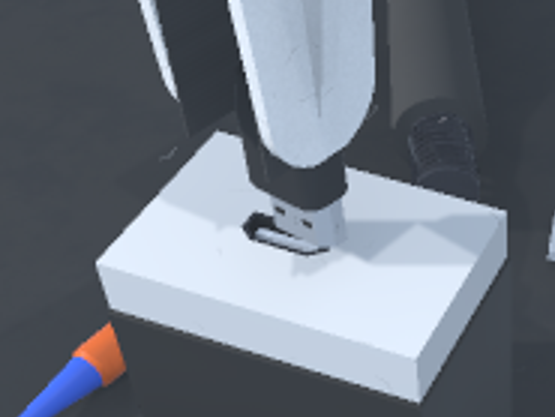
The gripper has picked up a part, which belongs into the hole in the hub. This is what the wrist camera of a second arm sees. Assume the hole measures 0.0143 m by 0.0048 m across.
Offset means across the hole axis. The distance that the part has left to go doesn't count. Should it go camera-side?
No.
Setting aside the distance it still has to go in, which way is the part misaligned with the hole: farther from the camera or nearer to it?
Nearer
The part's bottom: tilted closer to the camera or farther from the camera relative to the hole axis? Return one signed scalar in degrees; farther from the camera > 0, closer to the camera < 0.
-6
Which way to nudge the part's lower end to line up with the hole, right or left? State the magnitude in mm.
left, 3.3 mm
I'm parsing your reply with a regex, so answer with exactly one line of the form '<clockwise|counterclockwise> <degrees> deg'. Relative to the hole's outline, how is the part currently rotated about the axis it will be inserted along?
clockwise 16 deg
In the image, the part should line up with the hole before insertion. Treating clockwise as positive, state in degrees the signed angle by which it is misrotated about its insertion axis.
+16°
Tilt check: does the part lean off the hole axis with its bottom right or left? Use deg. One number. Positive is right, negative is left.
1
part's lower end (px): (307, 231)
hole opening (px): (287, 235)
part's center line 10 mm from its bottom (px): (298, 181)
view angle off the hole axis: 48°
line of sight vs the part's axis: 54°
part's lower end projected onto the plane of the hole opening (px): (309, 244)
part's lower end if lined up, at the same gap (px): (284, 222)
